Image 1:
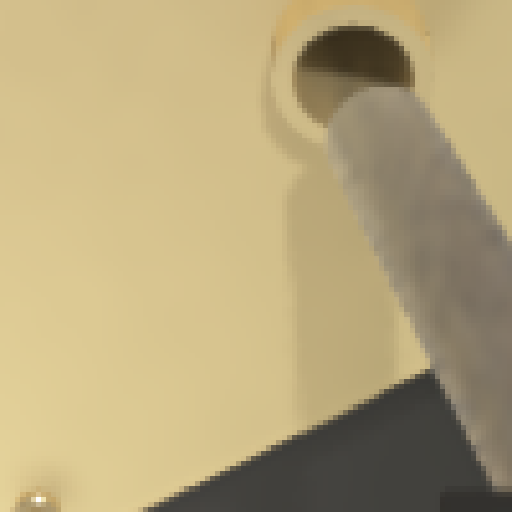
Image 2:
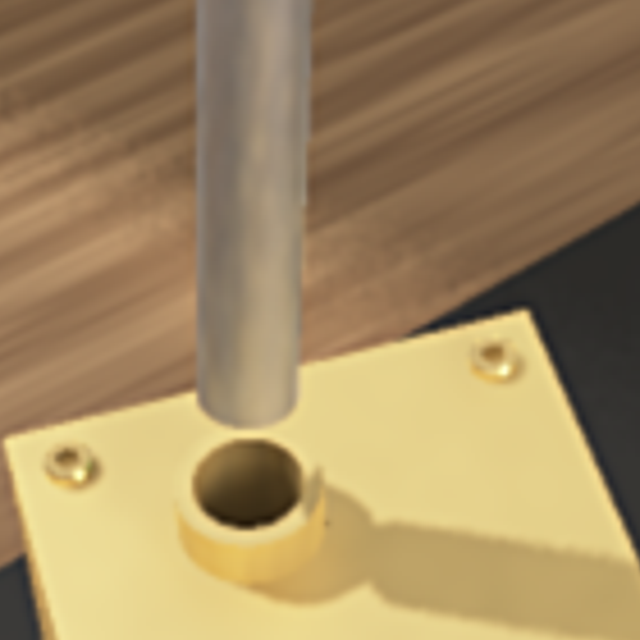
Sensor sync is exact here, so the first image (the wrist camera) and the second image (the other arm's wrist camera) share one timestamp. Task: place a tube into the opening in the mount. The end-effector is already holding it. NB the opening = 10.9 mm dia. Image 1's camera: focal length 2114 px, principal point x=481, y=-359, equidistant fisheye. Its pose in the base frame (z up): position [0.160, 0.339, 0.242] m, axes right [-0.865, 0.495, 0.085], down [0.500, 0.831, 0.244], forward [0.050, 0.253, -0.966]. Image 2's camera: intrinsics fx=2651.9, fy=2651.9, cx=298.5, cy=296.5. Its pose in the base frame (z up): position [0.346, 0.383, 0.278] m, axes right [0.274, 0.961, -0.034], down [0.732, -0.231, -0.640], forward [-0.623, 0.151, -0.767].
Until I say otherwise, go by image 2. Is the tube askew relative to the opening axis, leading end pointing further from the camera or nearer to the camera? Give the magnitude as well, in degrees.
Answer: nearer, 11.3°

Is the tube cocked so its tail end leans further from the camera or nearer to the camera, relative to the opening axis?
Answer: further

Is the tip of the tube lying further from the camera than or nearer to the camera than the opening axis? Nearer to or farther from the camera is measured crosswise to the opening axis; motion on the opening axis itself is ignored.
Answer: further

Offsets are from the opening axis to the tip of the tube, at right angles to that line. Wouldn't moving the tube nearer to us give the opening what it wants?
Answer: Yes
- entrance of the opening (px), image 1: x=353, y=79
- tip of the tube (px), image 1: x=379, y=136
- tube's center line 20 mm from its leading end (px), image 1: x=445, y=254
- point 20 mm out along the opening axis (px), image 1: x=360, y=187
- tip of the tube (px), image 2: x=247, y=395
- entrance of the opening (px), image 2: x=248, y=483
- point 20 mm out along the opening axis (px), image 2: x=237, y=353
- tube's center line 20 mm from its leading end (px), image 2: x=250, y=224
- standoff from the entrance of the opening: 11 mm
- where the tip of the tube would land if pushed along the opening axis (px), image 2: x=252, y=467
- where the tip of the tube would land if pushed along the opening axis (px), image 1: x=374, y=78
